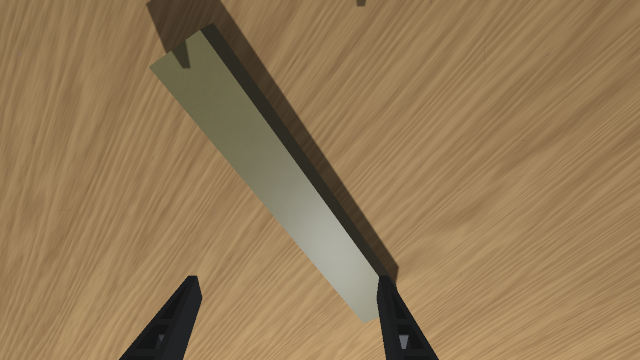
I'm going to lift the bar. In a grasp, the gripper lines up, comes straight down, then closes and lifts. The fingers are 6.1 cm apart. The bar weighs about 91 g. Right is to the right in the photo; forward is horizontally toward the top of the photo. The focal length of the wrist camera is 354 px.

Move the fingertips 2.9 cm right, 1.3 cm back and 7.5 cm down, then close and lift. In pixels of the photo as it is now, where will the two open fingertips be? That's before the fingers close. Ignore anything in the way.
(296, 195) and (408, 196)

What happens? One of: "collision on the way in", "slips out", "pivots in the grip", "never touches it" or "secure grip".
collision on the way in

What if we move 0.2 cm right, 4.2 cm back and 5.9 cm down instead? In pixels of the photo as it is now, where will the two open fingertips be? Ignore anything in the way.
(248, 257) and (359, 257)

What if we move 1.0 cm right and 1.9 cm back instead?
(235, 323) and (399, 323)

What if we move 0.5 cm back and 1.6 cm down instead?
(214, 263) and (370, 264)

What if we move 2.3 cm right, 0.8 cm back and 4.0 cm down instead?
(279, 231) and (414, 232)
